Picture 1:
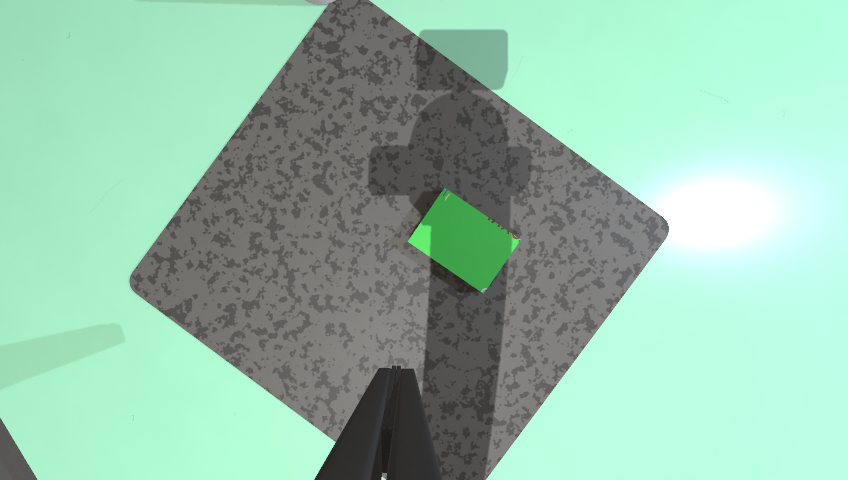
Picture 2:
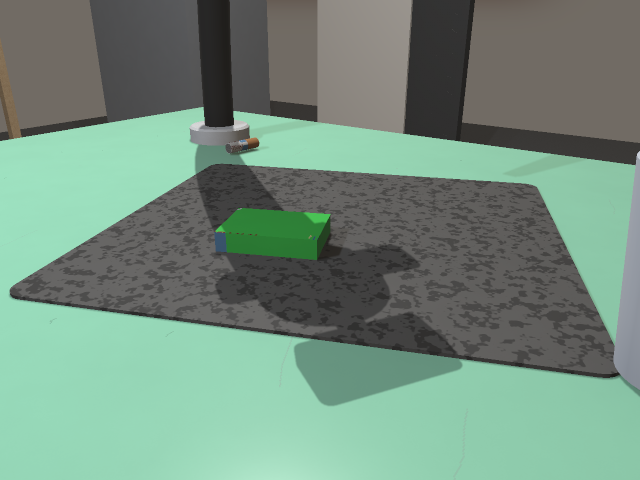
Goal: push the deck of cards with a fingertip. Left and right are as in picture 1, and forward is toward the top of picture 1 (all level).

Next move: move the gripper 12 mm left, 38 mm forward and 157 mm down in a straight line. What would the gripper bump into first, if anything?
Nothing
